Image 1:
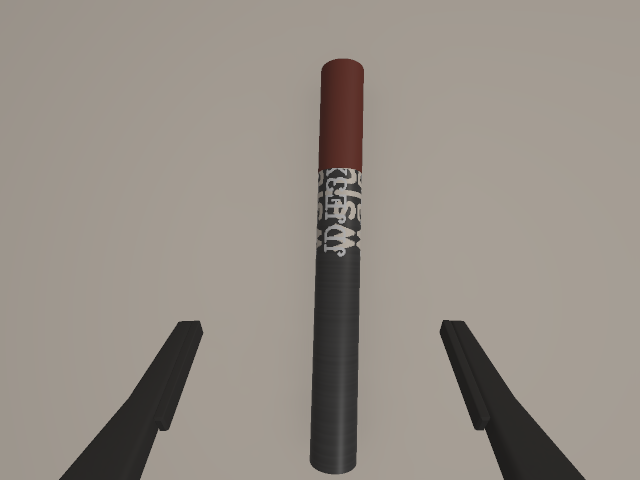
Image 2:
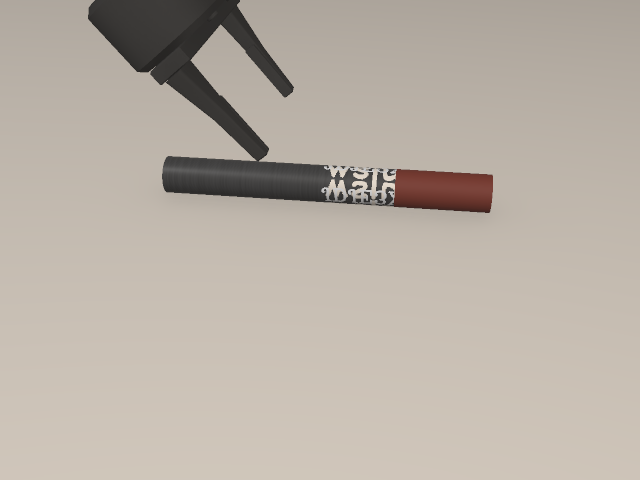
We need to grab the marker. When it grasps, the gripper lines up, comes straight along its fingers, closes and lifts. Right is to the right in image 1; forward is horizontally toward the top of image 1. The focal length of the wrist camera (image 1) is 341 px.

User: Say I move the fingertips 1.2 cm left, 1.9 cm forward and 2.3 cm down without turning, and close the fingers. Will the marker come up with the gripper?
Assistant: Yes.

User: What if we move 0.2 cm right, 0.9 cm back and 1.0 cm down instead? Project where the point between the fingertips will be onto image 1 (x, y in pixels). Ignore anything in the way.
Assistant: [327, 351]

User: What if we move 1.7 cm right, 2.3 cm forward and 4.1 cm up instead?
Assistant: [422, 224]
